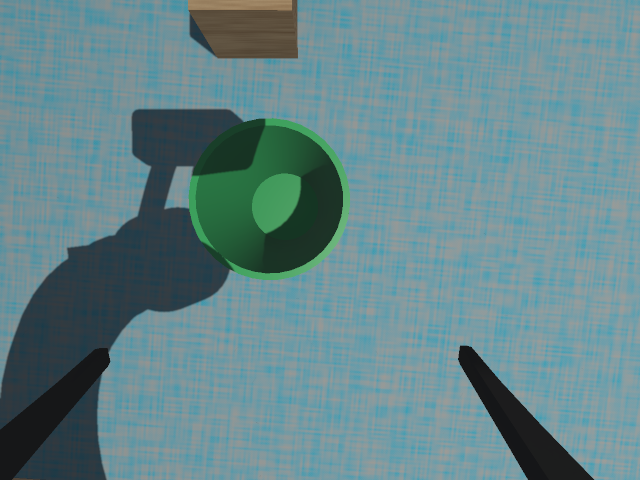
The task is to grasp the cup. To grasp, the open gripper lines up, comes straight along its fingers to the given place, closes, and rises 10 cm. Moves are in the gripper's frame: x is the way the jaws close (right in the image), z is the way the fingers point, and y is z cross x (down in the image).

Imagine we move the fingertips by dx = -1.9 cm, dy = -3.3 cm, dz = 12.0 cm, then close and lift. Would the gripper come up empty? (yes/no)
no
